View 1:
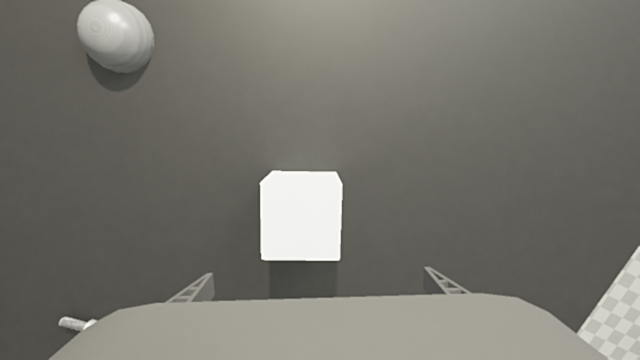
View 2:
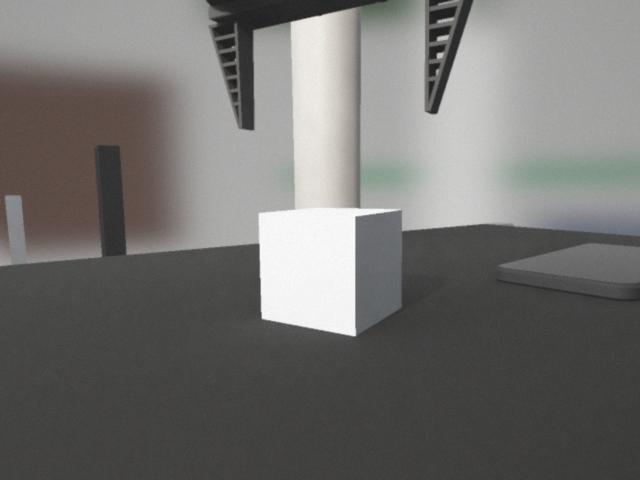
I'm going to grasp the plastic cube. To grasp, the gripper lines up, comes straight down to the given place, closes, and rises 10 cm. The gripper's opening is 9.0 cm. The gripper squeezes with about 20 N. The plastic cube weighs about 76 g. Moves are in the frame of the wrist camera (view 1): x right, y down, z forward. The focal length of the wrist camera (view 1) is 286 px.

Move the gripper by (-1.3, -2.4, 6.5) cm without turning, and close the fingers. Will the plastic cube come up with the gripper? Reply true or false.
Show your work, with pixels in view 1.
Open fingertips: (230, 211) and (367, 207)
Their height above the table: 1.4 cm
Way in: clear.
The fingers overlap it by 3.0 cm from their tips.
Width at the pads: 4.3 cm
Once gripped, the pads press on it head-on.
Weight: about 76 g
Center of mass: (302, 211), 0.1 cm horizontally from the middle of where it's gripped
The pads can hold that.
Answer: true
